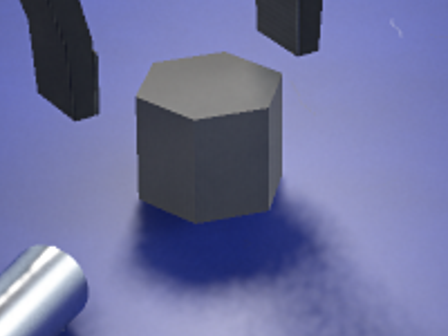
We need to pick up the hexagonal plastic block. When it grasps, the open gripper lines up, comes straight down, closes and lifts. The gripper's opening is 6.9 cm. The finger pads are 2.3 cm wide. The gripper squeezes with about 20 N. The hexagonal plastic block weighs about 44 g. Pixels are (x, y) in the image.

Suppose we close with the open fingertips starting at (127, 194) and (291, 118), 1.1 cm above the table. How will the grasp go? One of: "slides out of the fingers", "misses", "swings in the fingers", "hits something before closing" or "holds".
holds
